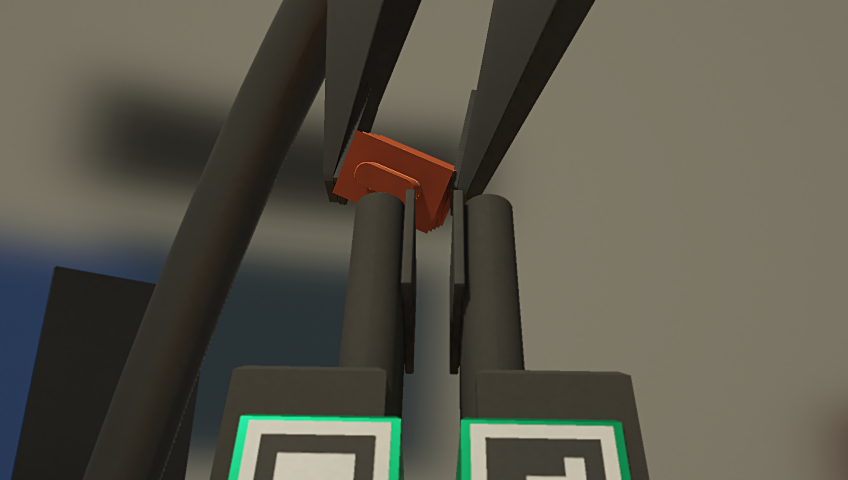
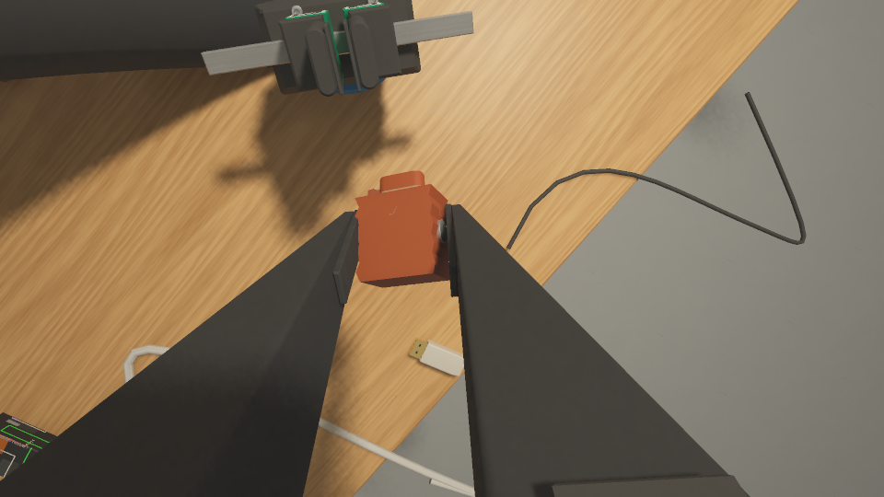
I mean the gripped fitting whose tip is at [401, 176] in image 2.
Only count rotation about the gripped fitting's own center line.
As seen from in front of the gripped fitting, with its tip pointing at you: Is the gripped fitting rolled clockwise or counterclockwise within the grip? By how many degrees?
17 deg clockwise
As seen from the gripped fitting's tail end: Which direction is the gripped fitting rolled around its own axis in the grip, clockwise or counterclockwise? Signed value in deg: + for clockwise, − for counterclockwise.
-17
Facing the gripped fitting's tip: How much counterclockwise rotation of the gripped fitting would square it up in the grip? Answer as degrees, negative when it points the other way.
17
